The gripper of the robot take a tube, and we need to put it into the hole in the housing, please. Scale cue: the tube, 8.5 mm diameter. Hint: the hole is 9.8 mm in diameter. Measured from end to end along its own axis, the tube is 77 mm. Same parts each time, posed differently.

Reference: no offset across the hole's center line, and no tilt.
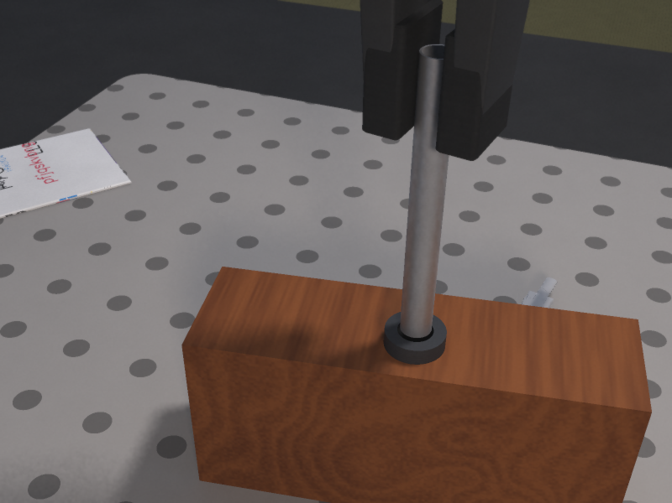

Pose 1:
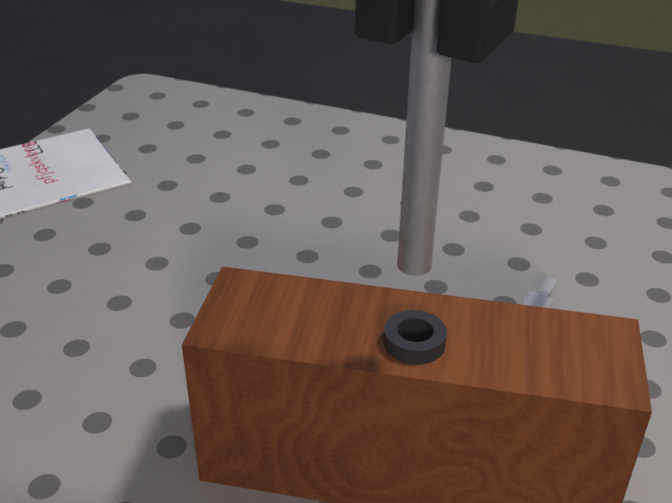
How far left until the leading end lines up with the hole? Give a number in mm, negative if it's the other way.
-2

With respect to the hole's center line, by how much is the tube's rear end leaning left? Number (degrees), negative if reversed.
0
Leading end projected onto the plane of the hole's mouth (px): (408, 341)
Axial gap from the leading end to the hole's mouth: 25 mm

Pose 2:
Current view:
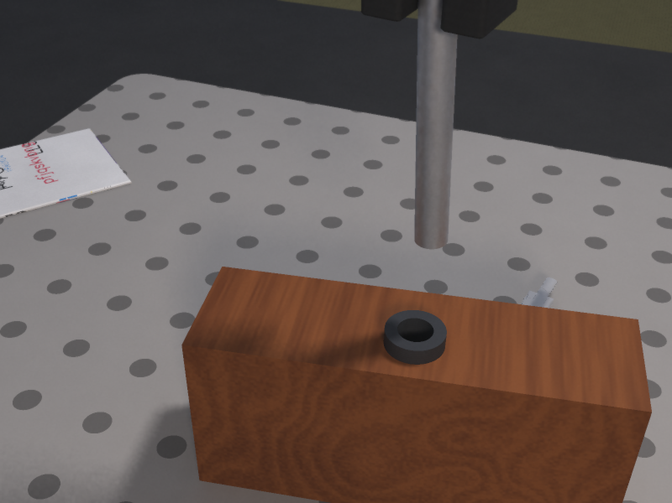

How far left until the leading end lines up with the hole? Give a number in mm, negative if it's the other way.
2

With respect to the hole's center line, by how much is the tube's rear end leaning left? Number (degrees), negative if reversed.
3
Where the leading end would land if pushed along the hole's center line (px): (423, 320)
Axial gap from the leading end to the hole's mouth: 27 mm

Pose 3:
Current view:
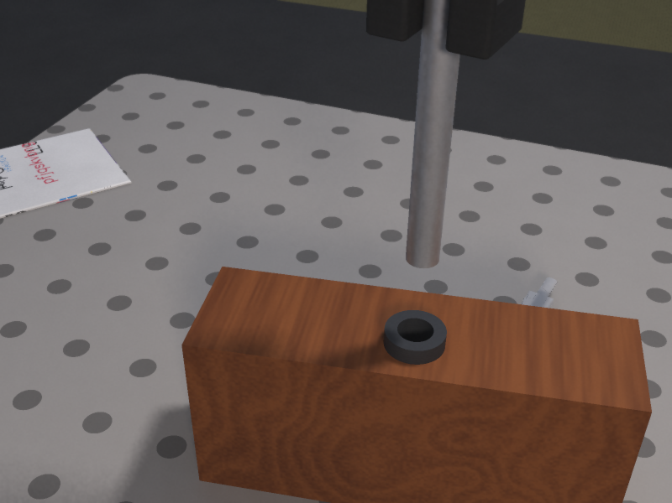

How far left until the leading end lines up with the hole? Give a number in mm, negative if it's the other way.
0

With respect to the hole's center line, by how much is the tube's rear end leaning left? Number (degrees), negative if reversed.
0
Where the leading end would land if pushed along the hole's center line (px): (416, 330)
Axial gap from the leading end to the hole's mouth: 24 mm

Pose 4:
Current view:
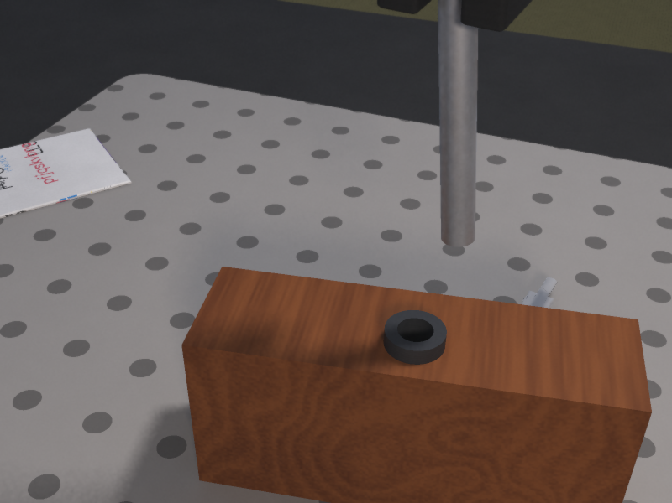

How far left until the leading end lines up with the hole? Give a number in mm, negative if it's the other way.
9

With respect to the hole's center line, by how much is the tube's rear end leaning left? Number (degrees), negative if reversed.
5
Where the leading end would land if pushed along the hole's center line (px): (448, 325)
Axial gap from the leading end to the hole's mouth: 29 mm

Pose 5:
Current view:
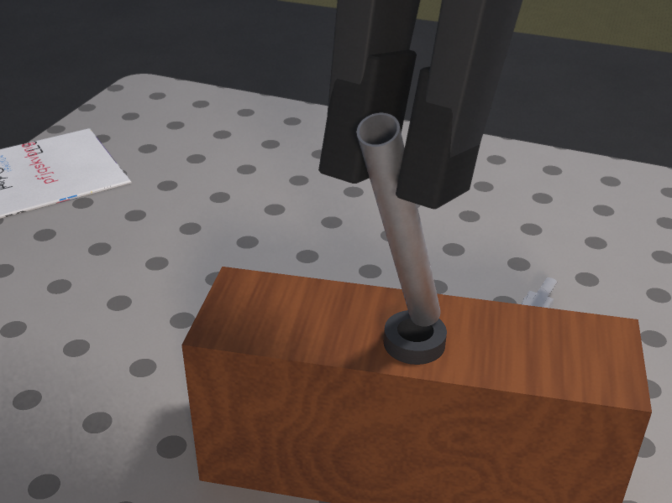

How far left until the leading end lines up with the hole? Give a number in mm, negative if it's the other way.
2

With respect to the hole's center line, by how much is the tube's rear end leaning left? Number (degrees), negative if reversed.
9
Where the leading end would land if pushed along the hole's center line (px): (424, 318)
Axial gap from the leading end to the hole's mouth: 2 mm

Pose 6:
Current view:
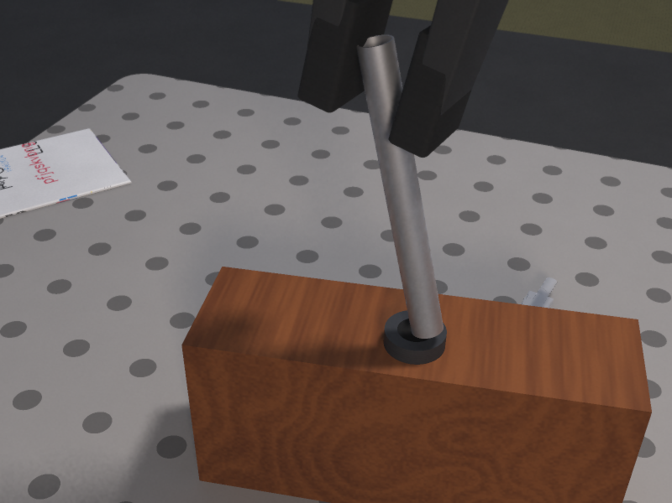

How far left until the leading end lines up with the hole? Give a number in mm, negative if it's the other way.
3

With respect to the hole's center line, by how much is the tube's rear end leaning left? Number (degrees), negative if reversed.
13
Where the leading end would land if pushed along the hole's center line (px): (426, 338)
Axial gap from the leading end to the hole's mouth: 3 mm
